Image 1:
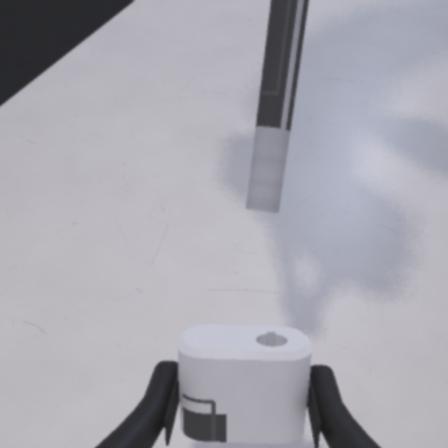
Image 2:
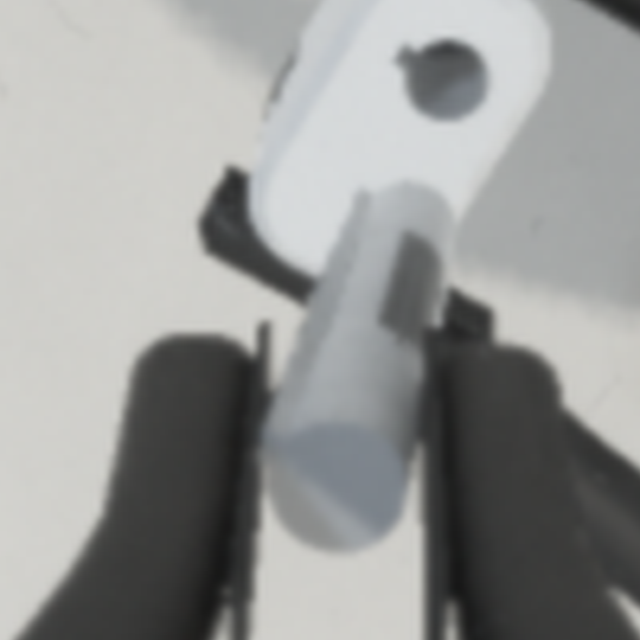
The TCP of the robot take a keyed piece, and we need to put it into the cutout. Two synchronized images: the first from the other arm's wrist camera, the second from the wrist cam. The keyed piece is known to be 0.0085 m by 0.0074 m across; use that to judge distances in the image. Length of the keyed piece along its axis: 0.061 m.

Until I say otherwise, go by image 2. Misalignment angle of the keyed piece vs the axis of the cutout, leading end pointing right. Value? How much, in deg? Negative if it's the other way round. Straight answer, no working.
3

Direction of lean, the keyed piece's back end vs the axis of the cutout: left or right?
Left

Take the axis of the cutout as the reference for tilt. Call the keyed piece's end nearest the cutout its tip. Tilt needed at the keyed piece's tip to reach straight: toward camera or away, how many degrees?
Toward, 8°

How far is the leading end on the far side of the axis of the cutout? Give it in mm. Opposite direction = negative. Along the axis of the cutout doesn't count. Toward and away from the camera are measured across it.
2

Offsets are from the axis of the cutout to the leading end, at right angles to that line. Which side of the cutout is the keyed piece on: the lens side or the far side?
the far side
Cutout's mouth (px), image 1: x=271, y=340
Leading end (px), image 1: x=262, y=210
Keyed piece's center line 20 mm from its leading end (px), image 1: x=275, y=109
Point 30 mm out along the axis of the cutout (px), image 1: x=278, y=211
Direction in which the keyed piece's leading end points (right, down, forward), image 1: [-0.12, 0.94, 0.33]
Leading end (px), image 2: x=408, y=227
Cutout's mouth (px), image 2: x=446, y=80
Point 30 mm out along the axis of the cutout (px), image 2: x=448, y=202
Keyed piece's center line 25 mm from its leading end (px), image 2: x=385, y=311
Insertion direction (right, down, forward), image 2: [0.04, -0.41, 0.91]
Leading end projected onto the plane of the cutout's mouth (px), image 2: x=411, y=104
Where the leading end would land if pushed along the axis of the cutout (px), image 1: x=257, y=337
